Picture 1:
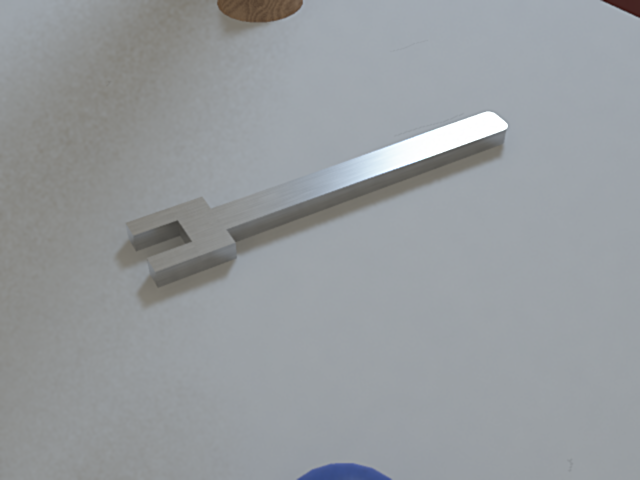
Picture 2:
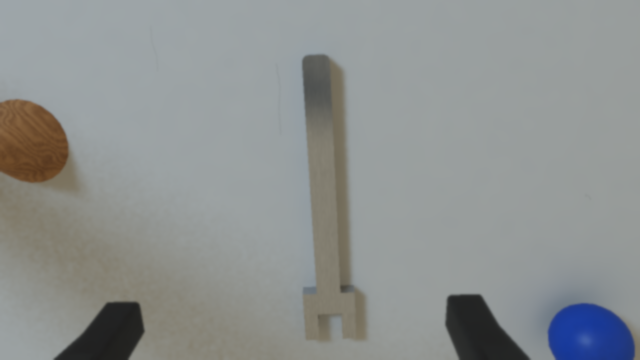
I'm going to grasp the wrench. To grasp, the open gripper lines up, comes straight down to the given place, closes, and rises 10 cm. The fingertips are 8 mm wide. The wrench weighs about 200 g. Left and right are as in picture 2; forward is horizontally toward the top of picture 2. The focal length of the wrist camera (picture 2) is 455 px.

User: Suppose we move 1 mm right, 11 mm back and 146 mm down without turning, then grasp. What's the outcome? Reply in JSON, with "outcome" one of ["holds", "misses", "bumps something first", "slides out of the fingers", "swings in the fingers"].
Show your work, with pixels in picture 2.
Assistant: Open fingertips: (242, 181) and (382, 177)
Their height above the table: 3 mm
Way in: clear.
The fingers overlap it by 6 mm from their tips.
Width at the pads: 15 mm
Once gripped, the pads press on it head-on.
Weight: about 200 g
Center of mass: (324, 222), 27 mm horizontally from the middle of where it's gripped
The pads can hold that.
Answer: {"outcome": "holds"}

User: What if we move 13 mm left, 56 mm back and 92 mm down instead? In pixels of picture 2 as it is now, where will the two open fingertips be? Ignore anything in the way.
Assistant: (199, 301) and (361, 297)

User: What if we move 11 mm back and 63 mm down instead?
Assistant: (204, 247) and (403, 242)

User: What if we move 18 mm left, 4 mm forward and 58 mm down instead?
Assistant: (152, 218) and (361, 213)

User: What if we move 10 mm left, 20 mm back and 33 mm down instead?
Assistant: (155, 309) and (386, 304)

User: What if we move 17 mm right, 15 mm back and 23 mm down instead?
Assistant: (226, 314) and (475, 309)

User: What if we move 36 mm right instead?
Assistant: (277, 317) and (581, 311)
